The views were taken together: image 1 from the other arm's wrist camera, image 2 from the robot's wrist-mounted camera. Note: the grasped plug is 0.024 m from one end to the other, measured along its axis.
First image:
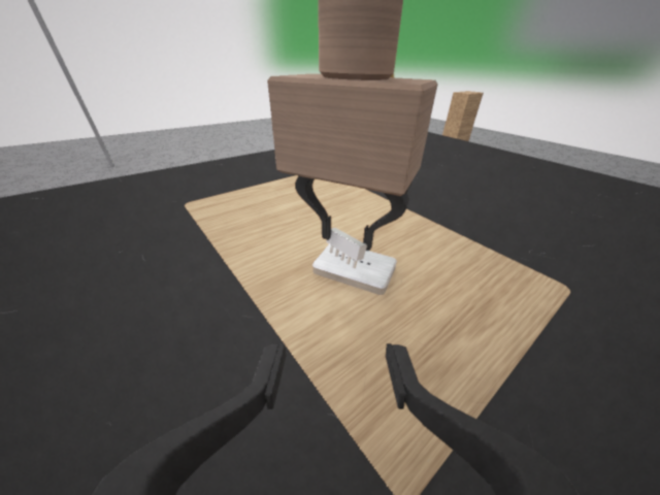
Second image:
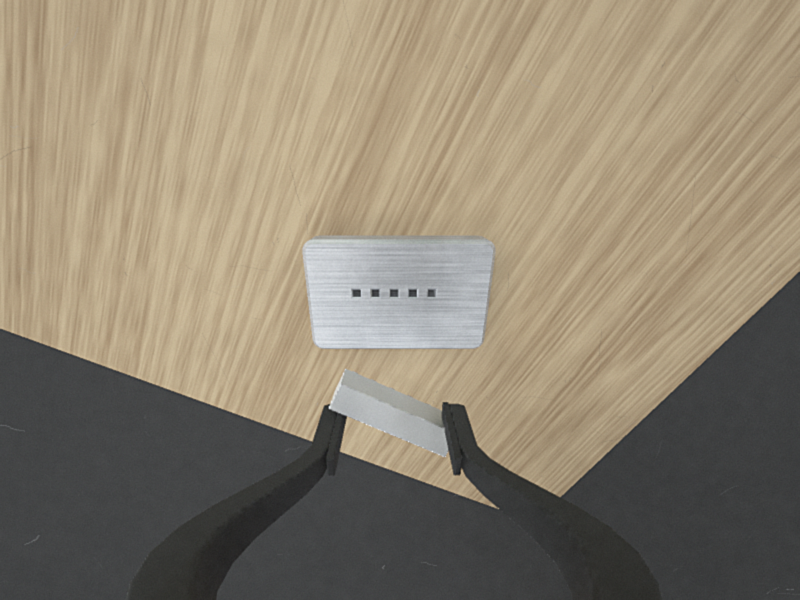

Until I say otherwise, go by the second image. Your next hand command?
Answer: Tilt the grasped plug's back end 3° left and 16° farther from the camera, pivoting on its leading end. Roll it 26° counterclockwise, as seen from its back end. Move the grasped plug 1 mm right and 33 mm closer to the camera. Then slide it straight in.

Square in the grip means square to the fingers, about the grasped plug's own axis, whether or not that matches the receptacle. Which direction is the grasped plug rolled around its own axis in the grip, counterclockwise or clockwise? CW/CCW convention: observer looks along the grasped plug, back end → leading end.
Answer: clockwise

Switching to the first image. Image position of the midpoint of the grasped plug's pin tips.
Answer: (341, 260)

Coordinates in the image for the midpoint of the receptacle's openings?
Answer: (354, 259)

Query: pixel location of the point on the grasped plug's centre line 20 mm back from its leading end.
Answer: (346, 240)

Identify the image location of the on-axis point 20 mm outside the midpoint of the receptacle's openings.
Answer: (355, 244)

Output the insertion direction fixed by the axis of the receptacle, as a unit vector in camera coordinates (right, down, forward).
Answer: [-0.02, 0.80, 0.60]

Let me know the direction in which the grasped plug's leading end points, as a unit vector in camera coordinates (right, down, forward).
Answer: [-0.18, 0.90, 0.40]

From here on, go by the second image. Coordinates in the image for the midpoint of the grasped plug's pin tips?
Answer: (390, 390)

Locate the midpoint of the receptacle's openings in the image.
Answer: (394, 293)

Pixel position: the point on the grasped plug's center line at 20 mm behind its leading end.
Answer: (393, 415)

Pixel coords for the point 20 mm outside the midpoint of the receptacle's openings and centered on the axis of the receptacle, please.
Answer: (394, 312)

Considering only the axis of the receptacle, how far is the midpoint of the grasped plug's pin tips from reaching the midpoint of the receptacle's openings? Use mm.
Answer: 22 mm

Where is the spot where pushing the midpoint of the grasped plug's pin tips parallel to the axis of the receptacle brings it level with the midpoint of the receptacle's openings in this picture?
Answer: (391, 359)

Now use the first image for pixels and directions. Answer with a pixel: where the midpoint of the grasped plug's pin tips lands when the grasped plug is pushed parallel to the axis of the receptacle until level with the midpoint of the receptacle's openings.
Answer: (341, 277)
